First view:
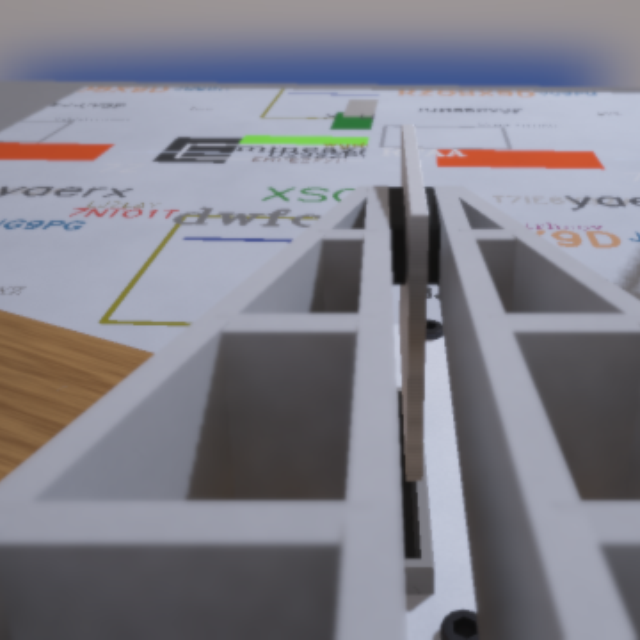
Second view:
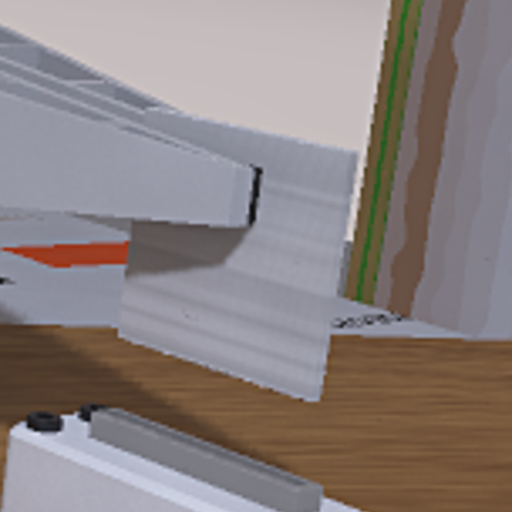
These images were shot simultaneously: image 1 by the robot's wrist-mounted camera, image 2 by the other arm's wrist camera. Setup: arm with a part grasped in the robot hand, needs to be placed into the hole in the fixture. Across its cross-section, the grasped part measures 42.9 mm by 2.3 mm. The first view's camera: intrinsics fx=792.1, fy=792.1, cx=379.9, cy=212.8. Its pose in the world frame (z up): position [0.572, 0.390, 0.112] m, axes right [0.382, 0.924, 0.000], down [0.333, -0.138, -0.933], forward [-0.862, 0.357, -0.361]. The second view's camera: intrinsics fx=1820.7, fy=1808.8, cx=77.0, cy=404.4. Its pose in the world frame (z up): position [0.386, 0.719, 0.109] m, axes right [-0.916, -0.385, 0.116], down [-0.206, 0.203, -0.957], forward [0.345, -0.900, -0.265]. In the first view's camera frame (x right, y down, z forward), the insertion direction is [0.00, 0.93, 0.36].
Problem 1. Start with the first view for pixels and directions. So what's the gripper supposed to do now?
It's lined up and straight, so guide it straight in.
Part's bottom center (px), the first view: (409, 394)
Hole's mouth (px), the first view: (407, 462)
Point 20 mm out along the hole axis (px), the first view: (409, 361)
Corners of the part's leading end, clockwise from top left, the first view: (399, 329), (411, 329), (422, 482), (406, 482)
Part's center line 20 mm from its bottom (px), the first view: (410, 285)
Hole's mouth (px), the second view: (202, 446)
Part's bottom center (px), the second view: (213, 368)
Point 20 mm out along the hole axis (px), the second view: (219, 332)
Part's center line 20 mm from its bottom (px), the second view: (230, 250)
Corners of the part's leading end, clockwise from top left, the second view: (116, 337), (125, 336), (319, 401), (310, 403)
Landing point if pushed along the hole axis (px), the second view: (202, 446)
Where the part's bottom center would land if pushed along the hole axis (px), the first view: (408, 462)
